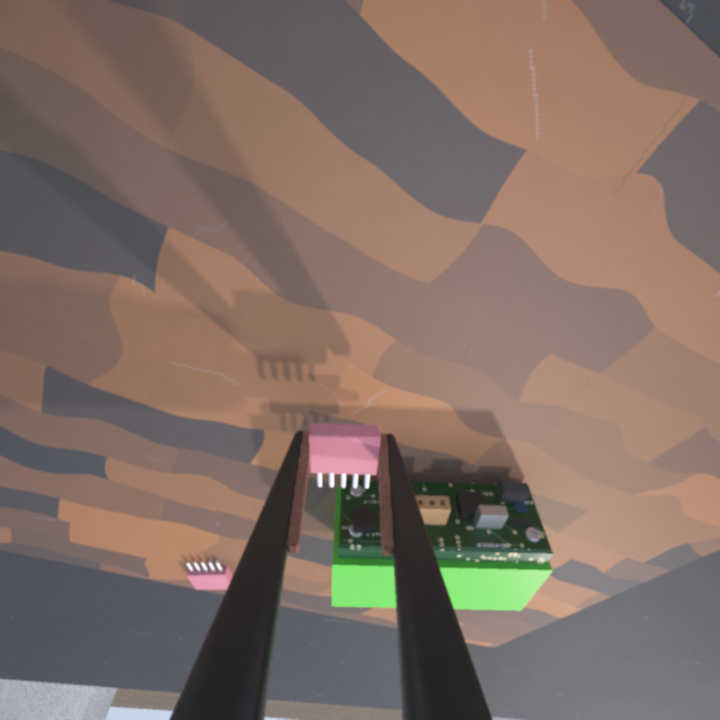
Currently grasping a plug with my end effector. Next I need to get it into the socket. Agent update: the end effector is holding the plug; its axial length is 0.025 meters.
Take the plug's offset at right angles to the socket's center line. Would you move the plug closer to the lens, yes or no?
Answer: No

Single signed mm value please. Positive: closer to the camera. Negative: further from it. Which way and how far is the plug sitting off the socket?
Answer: 6

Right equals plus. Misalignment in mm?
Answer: -25 mm

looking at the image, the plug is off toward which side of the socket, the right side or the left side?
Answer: the left side
